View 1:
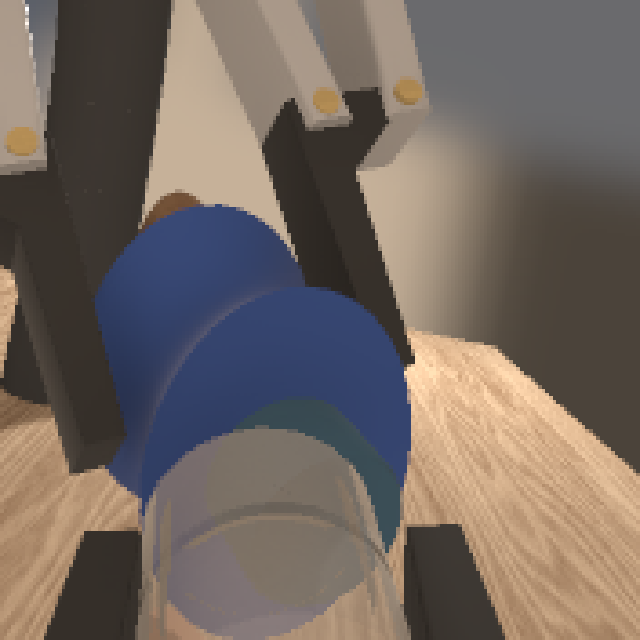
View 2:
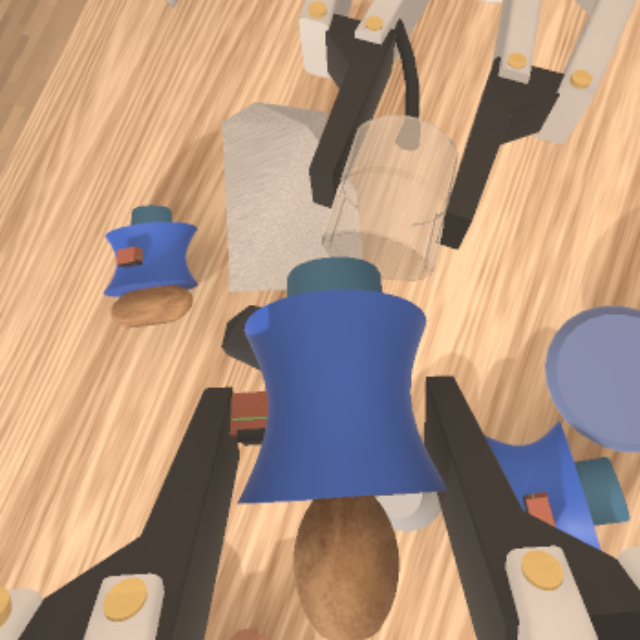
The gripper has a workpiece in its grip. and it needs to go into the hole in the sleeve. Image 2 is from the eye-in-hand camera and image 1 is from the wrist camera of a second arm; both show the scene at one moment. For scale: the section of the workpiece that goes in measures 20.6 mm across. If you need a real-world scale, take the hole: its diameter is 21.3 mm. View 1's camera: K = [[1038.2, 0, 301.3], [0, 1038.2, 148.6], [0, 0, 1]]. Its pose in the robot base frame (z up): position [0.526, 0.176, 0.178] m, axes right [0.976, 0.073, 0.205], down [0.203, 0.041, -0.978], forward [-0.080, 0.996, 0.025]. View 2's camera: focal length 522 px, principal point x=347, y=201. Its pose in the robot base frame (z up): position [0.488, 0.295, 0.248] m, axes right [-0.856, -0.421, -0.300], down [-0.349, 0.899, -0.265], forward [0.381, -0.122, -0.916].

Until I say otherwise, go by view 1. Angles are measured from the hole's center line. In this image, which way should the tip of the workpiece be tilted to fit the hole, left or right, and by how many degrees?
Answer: Left, 18 degrees
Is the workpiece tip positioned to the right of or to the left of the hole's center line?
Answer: Right
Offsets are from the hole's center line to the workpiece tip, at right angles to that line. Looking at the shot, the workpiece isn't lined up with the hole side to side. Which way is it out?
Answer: Right
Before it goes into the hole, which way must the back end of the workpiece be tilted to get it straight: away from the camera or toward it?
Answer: The back end must be tilted 6° away from the camera.
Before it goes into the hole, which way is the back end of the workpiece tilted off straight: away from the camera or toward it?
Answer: The back end is tilted 6° toward the camera.
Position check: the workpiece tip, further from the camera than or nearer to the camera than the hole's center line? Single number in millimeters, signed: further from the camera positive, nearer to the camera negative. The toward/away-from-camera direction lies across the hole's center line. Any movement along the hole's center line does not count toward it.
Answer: 5.5
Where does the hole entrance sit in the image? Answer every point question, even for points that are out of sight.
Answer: x=258, y=529
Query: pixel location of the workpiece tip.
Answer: x=328, y=532
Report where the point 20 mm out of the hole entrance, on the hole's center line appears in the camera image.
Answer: x=247, y=432
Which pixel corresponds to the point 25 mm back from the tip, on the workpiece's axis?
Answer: x=246, y=422
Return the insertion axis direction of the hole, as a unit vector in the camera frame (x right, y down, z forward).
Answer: [0.11, 0.26, -0.96]
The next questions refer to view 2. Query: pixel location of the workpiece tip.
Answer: x=333, y=275
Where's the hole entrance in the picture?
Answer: x=376, y=257
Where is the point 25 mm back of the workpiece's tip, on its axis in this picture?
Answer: x=339, y=394
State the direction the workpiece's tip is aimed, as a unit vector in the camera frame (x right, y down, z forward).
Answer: [-0.05, -0.87, 0.50]
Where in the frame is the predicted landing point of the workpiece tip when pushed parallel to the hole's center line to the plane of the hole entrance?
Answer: x=339, y=255
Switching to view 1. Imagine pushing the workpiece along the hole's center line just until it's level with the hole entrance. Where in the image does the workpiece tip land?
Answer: x=334, y=558
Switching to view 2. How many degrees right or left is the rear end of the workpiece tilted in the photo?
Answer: 18° right.
